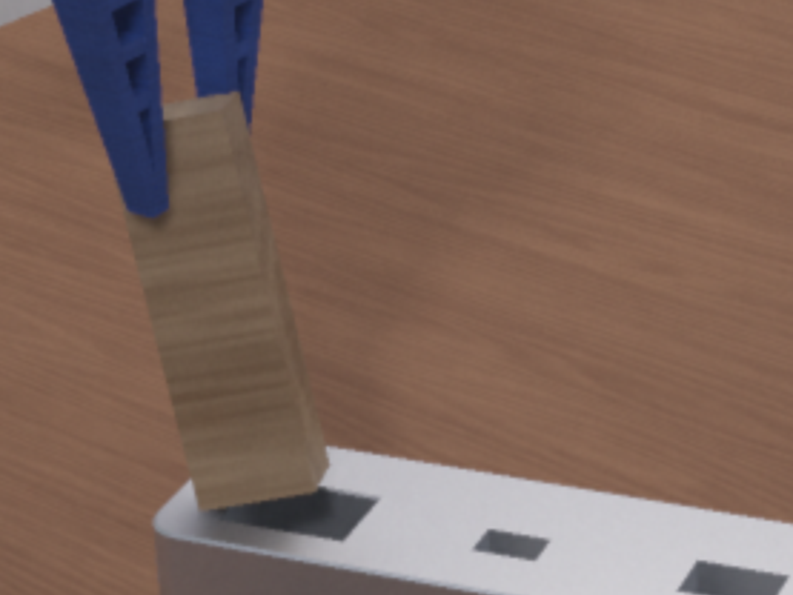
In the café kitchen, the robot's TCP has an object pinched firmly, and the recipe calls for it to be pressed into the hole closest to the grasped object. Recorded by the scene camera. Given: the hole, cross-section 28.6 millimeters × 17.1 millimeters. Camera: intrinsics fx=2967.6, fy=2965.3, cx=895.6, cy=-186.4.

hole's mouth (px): (299, 507)
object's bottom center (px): (265, 488)
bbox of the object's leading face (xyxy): [199, 465, 330, 511]
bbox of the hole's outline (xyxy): [218, 476, 379, 540]
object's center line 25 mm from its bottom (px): (237, 378)
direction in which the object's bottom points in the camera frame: [0.19, 0.96, 0.19]
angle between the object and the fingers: 12°
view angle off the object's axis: 70°
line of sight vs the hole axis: 59°
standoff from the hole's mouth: 3.4 mm
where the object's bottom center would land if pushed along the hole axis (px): (266, 502)

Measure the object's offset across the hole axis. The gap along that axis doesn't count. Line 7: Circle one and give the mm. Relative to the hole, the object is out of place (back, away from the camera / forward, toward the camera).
Back, away from the camera, 3.7 mm

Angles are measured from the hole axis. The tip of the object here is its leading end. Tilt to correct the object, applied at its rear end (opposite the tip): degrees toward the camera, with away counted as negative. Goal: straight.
10°

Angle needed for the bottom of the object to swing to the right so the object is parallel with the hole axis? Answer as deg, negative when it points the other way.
-9

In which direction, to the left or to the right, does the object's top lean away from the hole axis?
left

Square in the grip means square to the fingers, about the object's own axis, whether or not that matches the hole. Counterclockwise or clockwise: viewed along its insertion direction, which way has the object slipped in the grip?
It has slipped counterclockwise in the grip.

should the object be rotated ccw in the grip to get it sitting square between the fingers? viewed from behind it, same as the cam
no

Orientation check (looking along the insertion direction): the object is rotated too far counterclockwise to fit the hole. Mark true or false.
True

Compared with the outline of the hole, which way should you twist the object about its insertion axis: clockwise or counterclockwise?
Twist it clockwise.

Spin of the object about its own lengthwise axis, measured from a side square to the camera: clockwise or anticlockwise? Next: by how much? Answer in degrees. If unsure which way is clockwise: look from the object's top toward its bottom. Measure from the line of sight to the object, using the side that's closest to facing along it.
19° clockwise
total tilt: 13°
